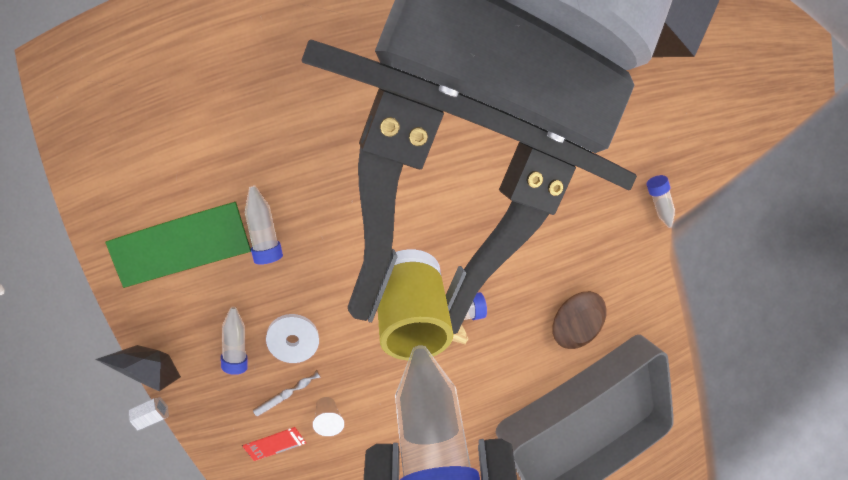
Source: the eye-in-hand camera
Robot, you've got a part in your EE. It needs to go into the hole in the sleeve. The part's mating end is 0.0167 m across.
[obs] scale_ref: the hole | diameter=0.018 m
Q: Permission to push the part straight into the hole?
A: Yes. It's lined up and straight, so push it straight in.
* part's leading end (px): (419, 349)
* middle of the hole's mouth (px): (416, 341)
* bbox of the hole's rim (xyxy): [386, 322, 446, 357]
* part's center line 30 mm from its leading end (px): (432, 444)
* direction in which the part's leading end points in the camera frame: [-0.12, -0.66, 0.74]
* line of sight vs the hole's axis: 55°

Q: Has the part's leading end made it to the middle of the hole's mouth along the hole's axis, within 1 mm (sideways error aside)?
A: no
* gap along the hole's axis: 3.2 mm
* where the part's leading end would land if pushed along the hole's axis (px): (418, 340)
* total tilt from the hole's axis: 0°
